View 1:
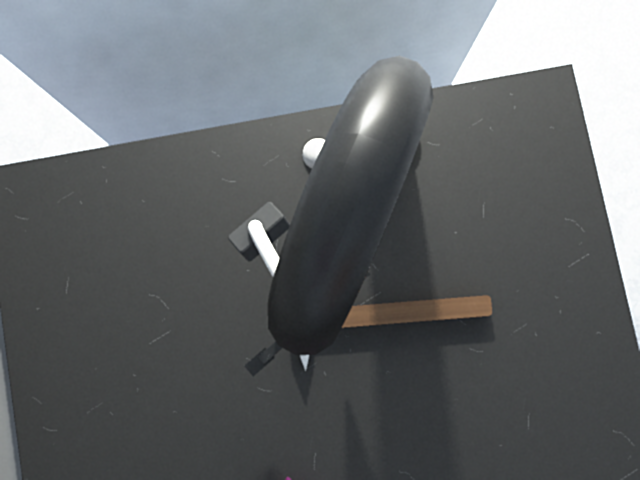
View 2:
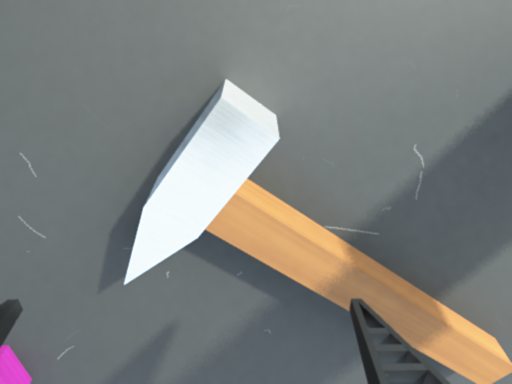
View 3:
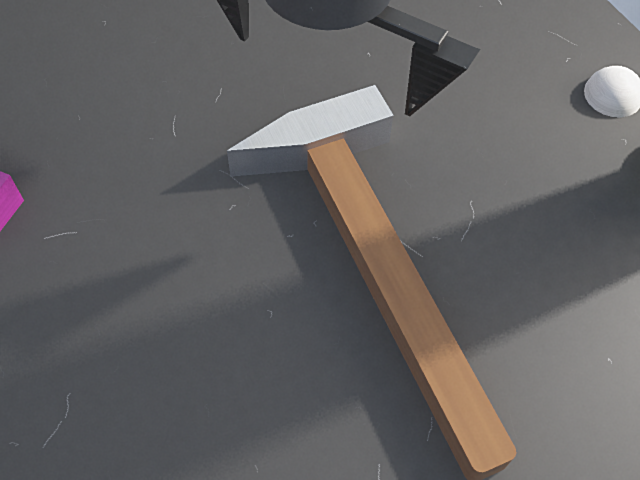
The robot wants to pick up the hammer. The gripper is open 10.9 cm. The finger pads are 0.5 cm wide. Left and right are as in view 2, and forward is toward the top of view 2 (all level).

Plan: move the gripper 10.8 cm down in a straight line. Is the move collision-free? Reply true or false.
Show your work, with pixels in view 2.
Path of the gripper's tip: [185, 304] to [215, 160]
Height above the table: 8.3 cm to -2.6 cm
After 8.3 cm, a finger hits the table at [318, 178].
Answer: false
